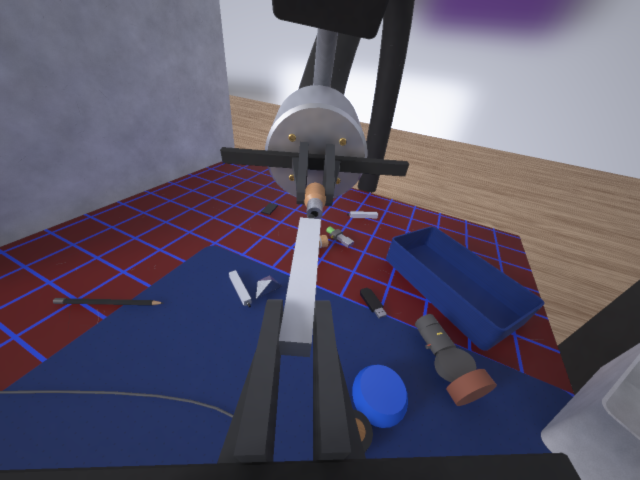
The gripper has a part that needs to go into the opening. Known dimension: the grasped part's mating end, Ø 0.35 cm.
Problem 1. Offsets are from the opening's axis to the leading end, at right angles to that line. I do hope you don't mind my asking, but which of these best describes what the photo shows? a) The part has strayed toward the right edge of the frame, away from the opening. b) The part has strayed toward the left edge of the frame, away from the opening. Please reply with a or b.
b
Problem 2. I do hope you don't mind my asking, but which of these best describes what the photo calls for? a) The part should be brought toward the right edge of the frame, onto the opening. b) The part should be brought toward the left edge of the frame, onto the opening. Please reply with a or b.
a
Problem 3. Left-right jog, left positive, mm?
-2 mm
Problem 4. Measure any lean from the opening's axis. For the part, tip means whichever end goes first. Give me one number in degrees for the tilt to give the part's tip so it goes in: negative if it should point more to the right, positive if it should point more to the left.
+3°
